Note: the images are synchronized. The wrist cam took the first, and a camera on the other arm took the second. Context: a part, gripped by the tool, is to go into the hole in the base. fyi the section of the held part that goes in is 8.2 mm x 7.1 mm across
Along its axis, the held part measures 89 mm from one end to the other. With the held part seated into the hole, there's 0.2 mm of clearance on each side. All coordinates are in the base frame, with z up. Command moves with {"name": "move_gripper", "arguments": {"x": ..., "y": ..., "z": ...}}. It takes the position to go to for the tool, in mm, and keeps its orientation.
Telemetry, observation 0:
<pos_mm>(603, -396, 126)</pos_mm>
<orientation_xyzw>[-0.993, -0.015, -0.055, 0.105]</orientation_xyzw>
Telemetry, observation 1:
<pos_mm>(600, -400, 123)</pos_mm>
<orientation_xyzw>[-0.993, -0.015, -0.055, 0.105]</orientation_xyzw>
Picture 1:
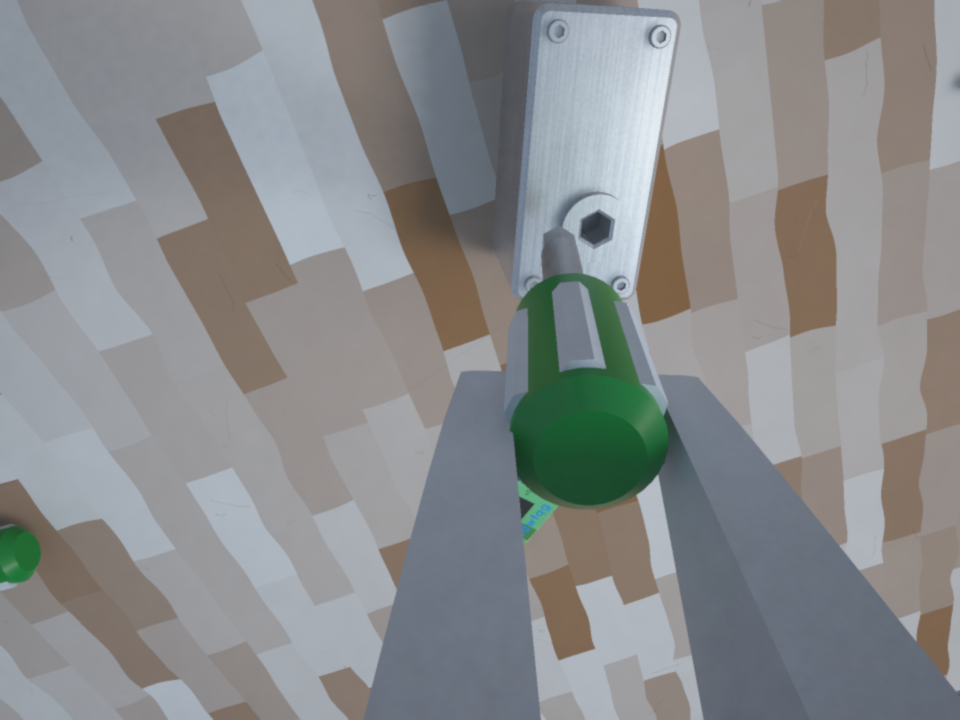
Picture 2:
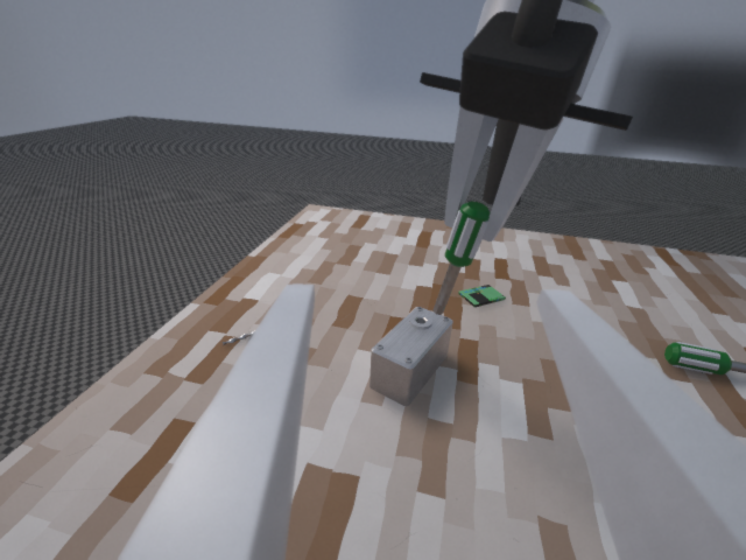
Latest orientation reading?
[-0.993, -0.015, -0.055, 0.105]

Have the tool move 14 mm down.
{"name": "move_gripper", "arguments": {"x": 600, "y": -400, "z": 109}}

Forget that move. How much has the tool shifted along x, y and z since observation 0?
(-3, -4, -3)

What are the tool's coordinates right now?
(600, -400, 123)
